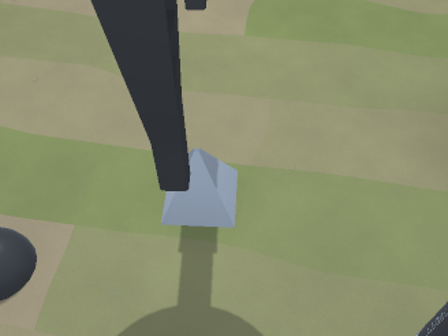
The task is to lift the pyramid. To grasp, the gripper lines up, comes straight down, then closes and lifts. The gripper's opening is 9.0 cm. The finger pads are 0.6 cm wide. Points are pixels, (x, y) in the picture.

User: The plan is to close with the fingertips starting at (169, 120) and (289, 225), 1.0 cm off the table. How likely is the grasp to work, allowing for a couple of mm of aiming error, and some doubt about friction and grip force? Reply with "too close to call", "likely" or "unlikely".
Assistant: unlikely
